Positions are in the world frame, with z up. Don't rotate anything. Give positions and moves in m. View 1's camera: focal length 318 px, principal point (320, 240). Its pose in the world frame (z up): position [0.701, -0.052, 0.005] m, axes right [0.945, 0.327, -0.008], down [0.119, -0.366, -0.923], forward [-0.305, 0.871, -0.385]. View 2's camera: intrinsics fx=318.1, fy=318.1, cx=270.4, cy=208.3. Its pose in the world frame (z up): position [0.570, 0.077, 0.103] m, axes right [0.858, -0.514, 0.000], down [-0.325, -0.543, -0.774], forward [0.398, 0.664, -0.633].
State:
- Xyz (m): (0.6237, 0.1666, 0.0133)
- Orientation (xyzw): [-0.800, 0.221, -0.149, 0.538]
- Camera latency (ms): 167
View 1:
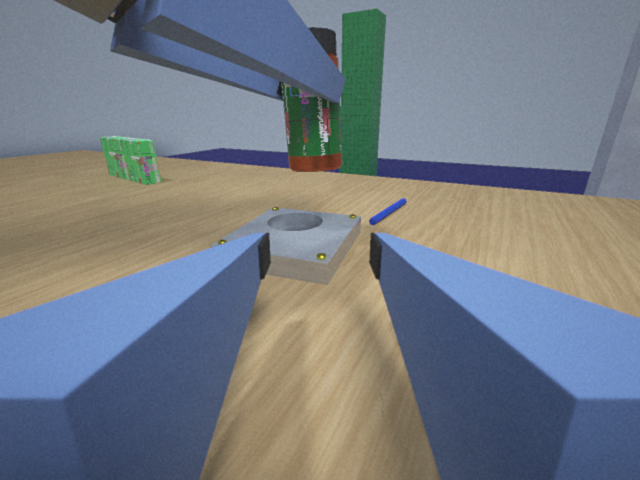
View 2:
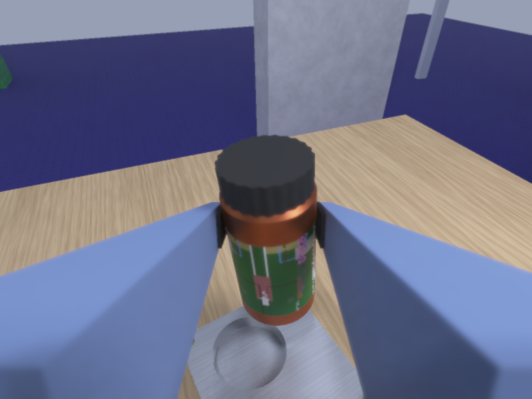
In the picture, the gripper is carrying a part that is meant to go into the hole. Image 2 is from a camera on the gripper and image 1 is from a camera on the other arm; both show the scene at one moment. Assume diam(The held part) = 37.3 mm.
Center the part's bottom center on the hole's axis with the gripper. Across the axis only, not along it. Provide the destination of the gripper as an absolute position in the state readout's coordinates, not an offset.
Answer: (0.6057, 0.1676, 0.0133)

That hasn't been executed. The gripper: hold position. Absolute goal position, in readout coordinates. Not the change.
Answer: (0.6237, 0.1666, 0.0133)
